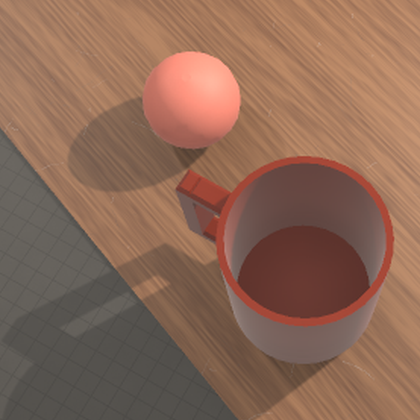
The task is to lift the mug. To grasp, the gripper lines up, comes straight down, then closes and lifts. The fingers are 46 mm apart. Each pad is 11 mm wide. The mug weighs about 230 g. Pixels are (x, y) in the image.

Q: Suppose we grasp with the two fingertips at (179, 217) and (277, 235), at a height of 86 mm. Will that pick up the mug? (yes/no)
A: yes
